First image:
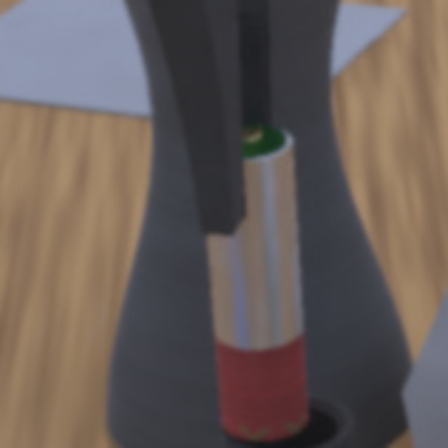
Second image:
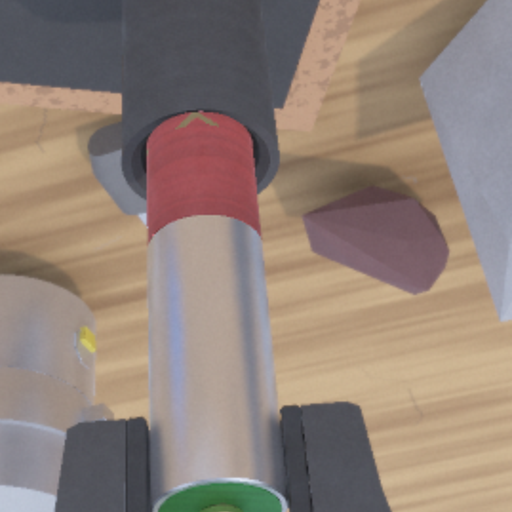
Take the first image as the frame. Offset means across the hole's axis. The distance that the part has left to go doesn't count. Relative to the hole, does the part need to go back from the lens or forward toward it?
Forward toward the lens, 1.1 mm.

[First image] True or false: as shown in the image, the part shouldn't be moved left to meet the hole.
True
